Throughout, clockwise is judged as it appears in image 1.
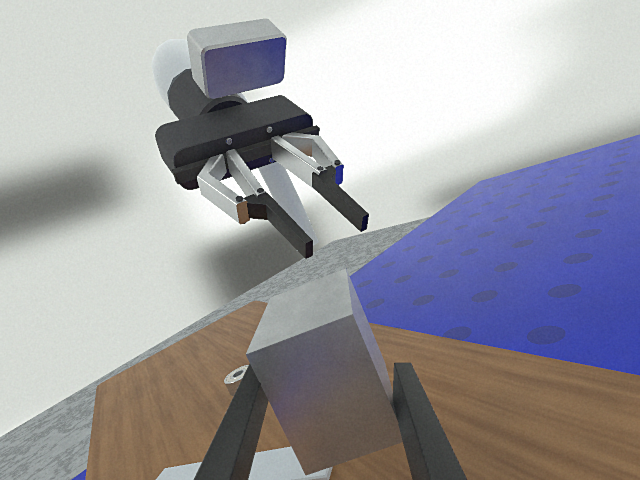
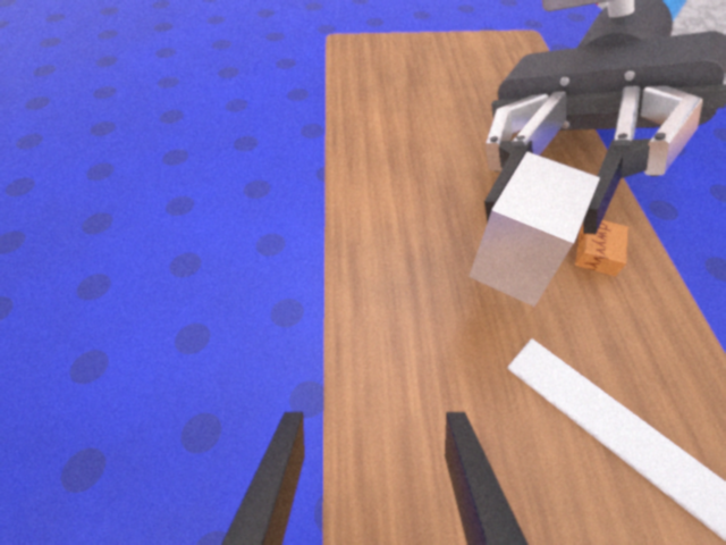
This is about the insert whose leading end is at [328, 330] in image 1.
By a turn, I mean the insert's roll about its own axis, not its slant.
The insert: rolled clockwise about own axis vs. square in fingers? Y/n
no
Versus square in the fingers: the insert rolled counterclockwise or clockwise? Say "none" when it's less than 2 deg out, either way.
counterclockwise
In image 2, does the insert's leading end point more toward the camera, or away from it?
toward
